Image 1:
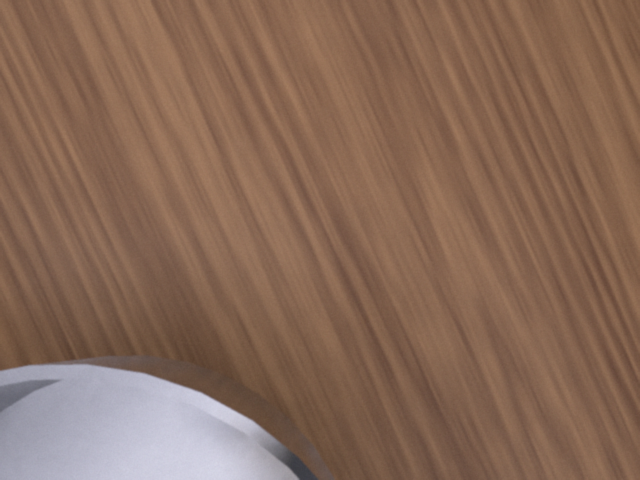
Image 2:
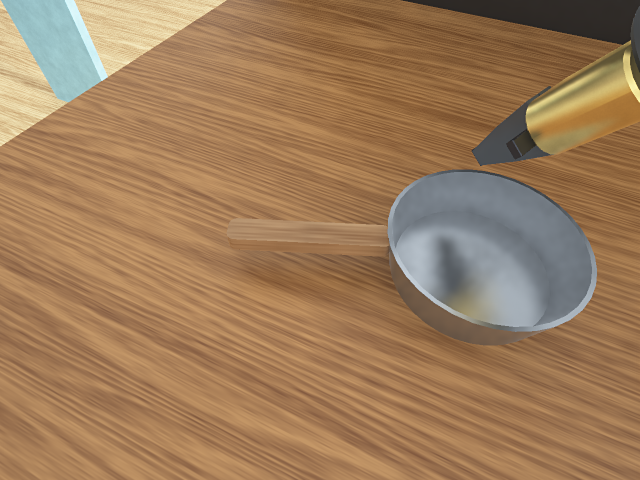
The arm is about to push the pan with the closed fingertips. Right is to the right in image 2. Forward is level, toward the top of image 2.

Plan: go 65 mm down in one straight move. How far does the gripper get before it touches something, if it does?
About 15 mm
